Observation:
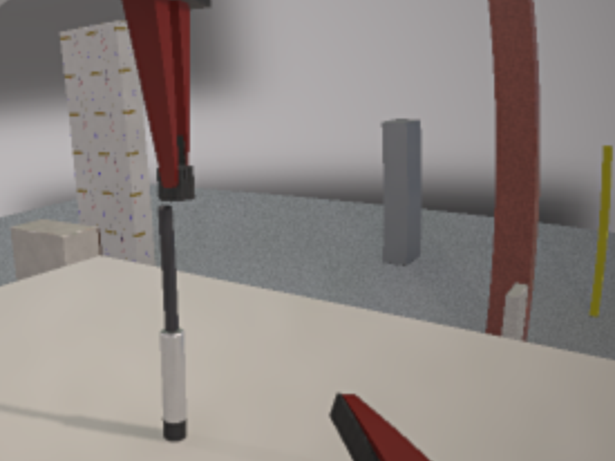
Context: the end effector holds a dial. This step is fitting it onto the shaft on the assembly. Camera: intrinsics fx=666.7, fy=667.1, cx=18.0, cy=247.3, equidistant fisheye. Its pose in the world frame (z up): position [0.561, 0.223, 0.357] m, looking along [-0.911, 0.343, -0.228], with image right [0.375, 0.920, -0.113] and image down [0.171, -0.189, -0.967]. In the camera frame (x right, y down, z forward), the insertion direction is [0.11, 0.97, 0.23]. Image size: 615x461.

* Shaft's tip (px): [164, 205]
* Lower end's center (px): [176, 198]
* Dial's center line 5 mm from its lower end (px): [176, 187]
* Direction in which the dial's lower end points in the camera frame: [0.11, 0.97, 0.22]
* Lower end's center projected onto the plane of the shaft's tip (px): [177, 203]
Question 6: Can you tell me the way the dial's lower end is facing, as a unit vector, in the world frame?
[0.01, -0.01, -1.00]
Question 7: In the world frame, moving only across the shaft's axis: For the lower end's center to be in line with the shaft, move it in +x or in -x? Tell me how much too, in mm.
2.2 mm -x
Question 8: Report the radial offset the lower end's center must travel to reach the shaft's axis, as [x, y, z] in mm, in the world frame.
[-2.2, -5.3, 0.0]
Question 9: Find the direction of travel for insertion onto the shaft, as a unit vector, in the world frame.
[0.00, 0.00, -1.00]
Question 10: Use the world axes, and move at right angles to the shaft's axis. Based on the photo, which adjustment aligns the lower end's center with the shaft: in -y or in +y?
-y
